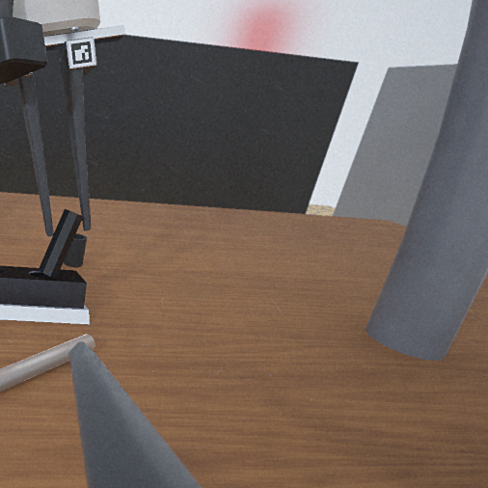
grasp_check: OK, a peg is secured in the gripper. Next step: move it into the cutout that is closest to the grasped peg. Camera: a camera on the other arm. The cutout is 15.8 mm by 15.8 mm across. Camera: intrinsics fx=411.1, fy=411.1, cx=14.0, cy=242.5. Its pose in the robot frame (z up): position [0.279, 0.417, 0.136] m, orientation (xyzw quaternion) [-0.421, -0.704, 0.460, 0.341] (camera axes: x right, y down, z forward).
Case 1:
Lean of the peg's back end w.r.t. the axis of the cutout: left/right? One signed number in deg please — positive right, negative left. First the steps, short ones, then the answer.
Tip at (47, 273)
30 mm back along its center line: (64, 233)
If it were straight, that would be at (51, 230)
The difference has a component of 13.2 px right
At about 1.47 px/mm, that's 13.2 / 1.47 = 9.0 mm
Its back end leans asin(9.0 / 30) = 17° that way, so its tip points left
Final answer: 17

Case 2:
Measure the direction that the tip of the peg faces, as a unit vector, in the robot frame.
[0.30, -0.19, -0.94]

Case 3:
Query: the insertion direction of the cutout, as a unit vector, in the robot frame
[0.16, 0.08, -0.98]

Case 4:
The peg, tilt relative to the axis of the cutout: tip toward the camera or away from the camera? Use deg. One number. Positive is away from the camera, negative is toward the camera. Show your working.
If it were straight, the peg would be seen about 76° from end-on
It's seen about 80° from end-on
Its back end leans 80 - 76 = 4° away from the camera, so its tip points toward the camera
Final answer: -4

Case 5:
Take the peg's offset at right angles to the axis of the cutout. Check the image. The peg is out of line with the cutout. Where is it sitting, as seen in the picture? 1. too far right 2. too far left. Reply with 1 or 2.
1

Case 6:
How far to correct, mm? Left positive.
4.6 mm
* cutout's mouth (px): (41, 274)
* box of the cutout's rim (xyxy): [29, 271, 52, 277]
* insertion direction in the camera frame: [-0.08, 0.98, 0.18]
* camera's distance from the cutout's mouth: 29.4 cm
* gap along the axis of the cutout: 2.4 mm
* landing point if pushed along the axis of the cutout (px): (47, 276)
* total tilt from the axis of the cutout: 18 deg
